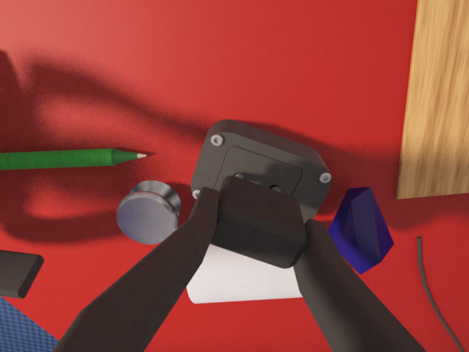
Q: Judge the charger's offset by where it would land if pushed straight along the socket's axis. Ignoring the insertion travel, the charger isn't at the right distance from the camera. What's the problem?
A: It's too close to the camera.
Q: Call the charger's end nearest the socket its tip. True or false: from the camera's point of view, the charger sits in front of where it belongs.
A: True
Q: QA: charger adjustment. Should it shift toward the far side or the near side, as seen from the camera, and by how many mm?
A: Far side, 1 mm
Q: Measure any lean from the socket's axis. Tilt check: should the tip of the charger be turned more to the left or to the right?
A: left
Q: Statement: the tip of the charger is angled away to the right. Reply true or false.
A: true
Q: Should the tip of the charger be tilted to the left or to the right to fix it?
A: The tip should be tilted to the left.
